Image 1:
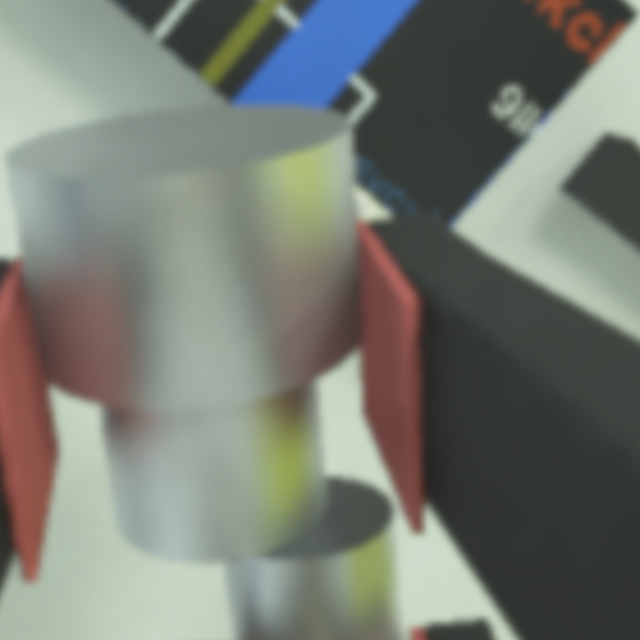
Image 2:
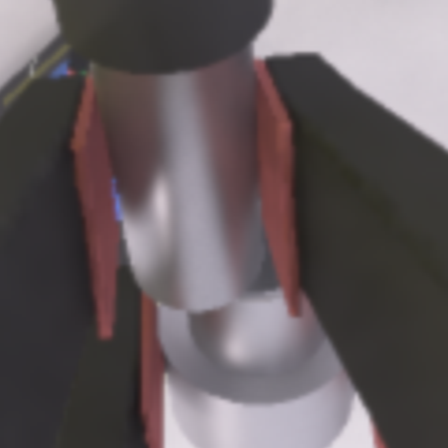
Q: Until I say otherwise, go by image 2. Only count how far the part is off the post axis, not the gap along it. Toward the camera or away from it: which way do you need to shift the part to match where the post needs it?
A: Toward
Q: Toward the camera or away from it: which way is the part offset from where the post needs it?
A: Away
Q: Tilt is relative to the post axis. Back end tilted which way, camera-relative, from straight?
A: Toward the camera.
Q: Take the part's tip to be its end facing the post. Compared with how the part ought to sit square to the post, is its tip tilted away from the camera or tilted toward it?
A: Away from the camera
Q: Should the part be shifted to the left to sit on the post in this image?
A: Yes
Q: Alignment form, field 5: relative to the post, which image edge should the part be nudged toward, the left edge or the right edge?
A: Left edge
